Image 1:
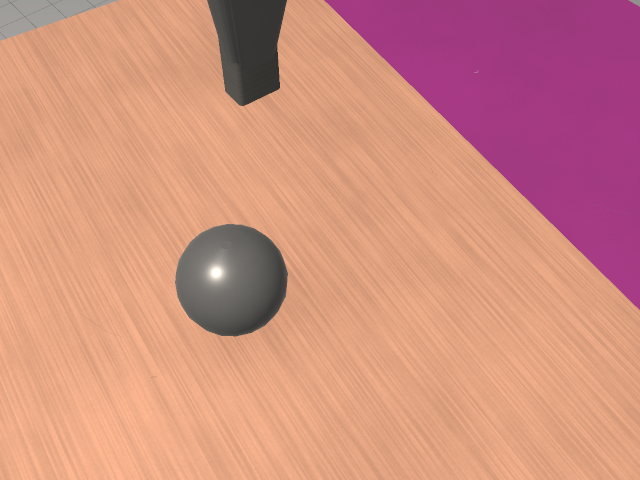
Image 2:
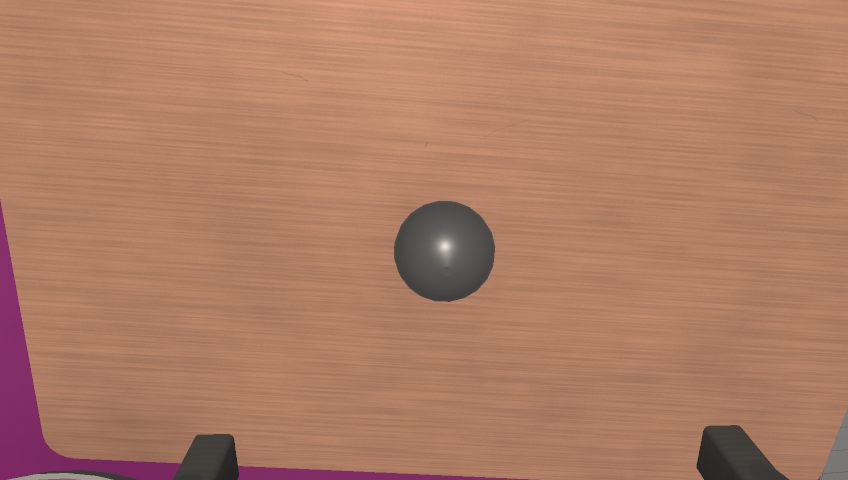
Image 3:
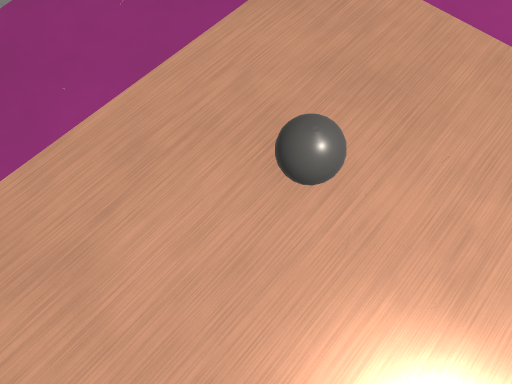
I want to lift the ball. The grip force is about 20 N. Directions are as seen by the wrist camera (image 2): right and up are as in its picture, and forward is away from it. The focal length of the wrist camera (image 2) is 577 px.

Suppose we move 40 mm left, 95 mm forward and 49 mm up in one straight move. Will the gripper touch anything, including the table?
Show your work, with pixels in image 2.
Path of the gripper's tip: (469, 450) to (334, 209)
Height above the table: 149 mm to 42 mm
Nothing is in the way.
Answer: No.

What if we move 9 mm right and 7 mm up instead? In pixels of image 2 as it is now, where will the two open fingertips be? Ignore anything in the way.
(285, 415) and (746, 407)

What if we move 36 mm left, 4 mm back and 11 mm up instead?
(28, 402) and (510, 394)

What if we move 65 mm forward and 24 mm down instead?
(308, 454) and (595, 449)

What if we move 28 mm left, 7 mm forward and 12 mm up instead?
(107, 379) and (542, 373)
